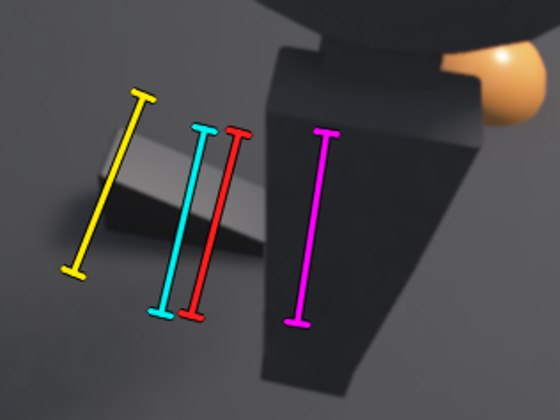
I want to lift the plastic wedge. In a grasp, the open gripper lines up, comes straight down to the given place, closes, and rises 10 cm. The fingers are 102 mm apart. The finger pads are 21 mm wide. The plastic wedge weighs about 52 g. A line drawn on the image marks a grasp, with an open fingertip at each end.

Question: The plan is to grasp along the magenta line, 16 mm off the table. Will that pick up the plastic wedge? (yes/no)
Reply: no
